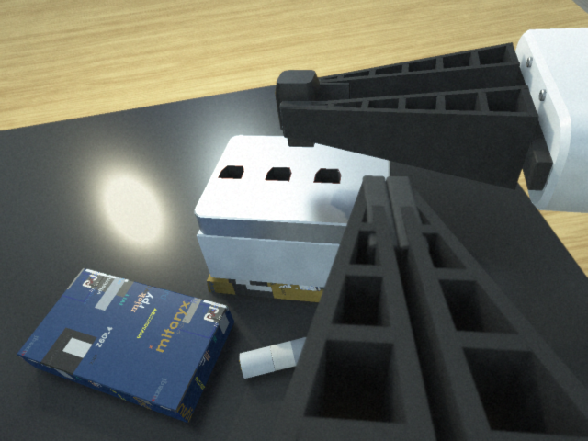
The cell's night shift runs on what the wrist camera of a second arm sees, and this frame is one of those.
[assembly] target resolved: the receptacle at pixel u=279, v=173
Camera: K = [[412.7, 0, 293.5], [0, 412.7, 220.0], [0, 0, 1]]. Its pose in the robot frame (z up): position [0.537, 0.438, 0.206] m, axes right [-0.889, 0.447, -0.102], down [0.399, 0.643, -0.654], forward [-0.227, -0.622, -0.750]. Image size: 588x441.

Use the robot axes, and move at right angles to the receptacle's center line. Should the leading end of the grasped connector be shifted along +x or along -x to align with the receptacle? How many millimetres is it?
+x, 14.4 mm

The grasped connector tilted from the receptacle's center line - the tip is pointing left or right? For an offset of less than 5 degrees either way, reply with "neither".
neither

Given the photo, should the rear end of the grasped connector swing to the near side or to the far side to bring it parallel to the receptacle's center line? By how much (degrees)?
Near side, 0.6 degrees

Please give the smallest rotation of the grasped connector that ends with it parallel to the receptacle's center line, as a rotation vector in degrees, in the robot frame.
[-1, -1, 0]

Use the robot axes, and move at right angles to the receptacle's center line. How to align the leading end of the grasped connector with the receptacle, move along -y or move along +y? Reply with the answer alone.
-y

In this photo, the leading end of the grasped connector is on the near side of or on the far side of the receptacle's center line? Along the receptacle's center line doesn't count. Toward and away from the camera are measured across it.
Near side

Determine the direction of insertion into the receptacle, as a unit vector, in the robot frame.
[0.05, 0.07, -1.00]

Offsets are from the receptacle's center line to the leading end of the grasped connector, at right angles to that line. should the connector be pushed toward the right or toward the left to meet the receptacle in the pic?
toward the left

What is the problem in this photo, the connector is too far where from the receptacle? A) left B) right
B
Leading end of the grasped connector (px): (303, 140)
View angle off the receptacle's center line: 53.2 degrees
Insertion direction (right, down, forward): [0.09, 0.72, 0.69]
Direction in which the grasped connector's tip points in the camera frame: [0.11, 0.72, 0.68]

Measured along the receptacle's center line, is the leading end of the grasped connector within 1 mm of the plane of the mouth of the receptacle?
No
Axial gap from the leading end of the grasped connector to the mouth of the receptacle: 24.9 mm
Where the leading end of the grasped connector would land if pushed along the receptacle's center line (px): (306, 174)
